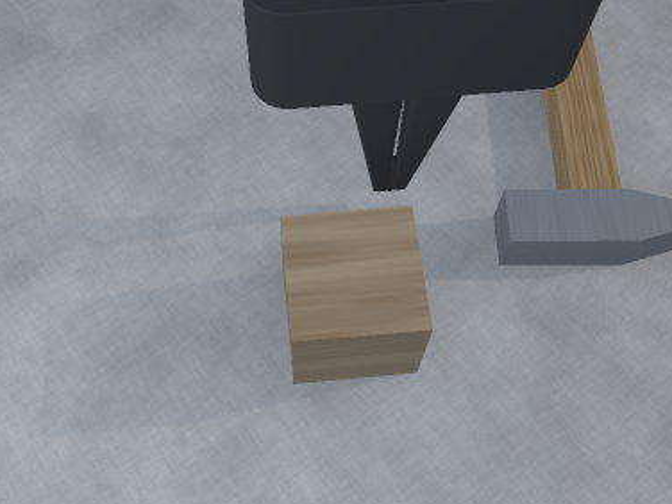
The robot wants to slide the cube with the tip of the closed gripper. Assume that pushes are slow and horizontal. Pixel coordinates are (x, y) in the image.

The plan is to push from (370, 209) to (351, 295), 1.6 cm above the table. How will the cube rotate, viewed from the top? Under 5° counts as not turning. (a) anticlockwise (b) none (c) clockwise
b
